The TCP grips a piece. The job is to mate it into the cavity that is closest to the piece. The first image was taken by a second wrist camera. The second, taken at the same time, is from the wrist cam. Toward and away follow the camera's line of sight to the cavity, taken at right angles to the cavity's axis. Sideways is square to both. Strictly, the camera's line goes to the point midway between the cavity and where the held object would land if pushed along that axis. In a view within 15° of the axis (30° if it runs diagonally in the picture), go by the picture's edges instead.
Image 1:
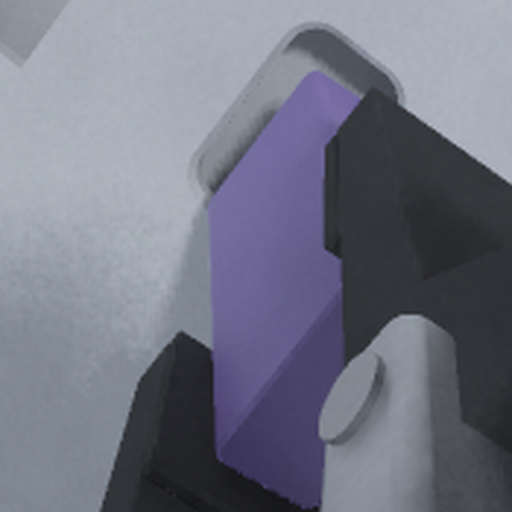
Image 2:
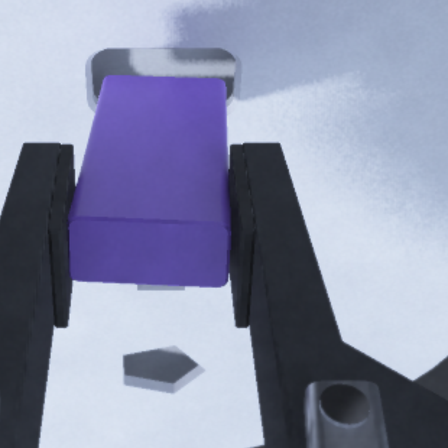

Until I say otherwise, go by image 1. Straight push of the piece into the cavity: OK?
No. Swing the piece's rear end 16 degrees left, pivoting on its tip. Then push it straight in.
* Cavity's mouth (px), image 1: (294, 139)
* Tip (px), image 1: (293, 161)
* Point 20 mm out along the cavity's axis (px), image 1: (261, 195)
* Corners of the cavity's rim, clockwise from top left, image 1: (308, 16), (410, 96), (280, 257), (182, 181)
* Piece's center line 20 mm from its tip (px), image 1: (310, 246)
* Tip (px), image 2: (163, 102)
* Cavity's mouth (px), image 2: (163, 84)
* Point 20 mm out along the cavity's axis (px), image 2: (164, 165)
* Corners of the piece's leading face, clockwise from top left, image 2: (103, 73), (226, 77), (223, 131), (103, 126)
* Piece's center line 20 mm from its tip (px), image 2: (157, 161)
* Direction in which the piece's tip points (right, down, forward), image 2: [0.06, -0.39, 0.92]
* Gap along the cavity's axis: 6.1 mm
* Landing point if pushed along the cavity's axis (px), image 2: (163, 79)
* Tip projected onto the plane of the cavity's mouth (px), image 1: (301, 145)
